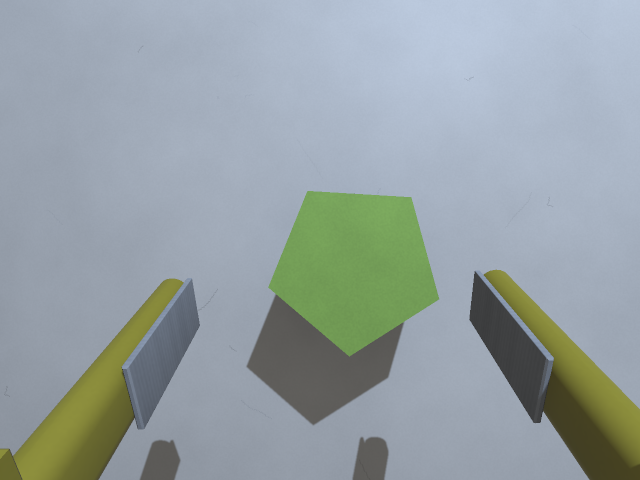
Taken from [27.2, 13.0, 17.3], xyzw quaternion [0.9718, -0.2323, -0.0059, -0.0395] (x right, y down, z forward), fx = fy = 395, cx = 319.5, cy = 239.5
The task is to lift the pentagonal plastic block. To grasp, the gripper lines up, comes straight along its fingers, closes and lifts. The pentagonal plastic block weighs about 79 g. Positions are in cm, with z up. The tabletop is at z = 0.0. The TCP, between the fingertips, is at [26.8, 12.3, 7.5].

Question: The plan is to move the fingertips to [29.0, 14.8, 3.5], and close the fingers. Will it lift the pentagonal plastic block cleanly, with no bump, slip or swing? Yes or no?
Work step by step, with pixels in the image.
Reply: Open fingertips: [258, 201] and [452, 195]
Their height above the table: 3.5 cm
Way in: clear.
The fingers overlap it by 1.1 cm from their tips.
Width at the pads: 4.1 cm
Once gripped, the pads press on it about 20° from head-on.
Weight: about 79 g
Center of mass: [351, 266]
The pads can hold that.
Answer: Yes

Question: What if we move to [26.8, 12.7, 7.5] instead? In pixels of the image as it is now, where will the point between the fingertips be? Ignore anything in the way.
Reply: [324, 282]

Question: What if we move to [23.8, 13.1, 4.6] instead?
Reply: [235, 312]

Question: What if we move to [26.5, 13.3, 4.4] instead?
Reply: [308, 268]
